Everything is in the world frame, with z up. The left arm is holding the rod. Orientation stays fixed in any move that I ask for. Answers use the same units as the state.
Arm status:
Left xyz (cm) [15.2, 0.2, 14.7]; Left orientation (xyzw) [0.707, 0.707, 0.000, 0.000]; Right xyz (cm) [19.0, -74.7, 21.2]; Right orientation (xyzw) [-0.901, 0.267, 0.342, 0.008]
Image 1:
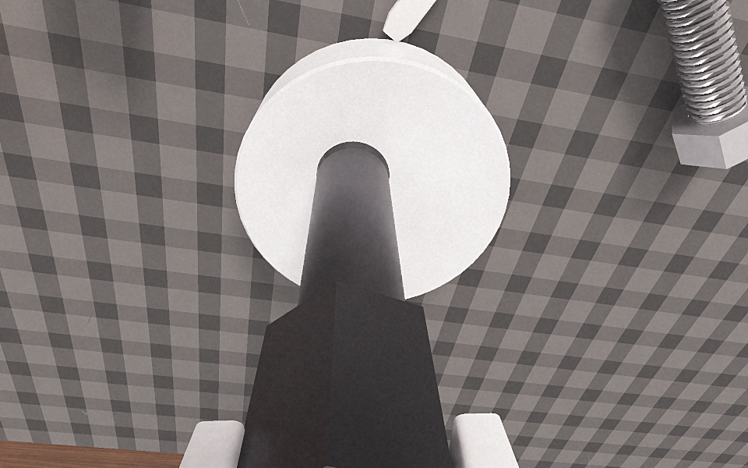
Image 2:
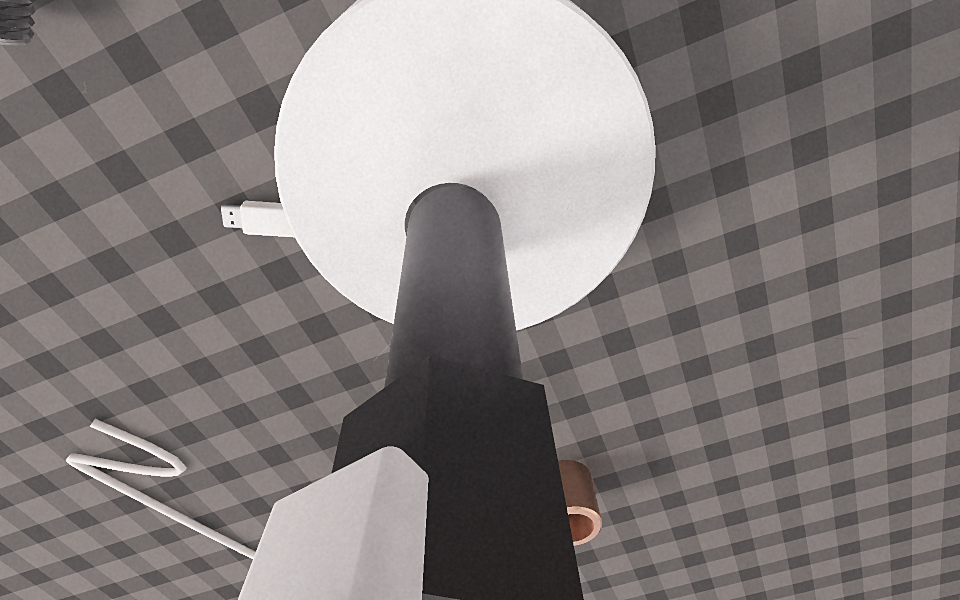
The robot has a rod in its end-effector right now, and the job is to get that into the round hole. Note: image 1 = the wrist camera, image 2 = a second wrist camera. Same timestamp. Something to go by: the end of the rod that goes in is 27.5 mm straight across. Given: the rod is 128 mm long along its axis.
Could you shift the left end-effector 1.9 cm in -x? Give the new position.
[13.3, 0.2, 14.7]
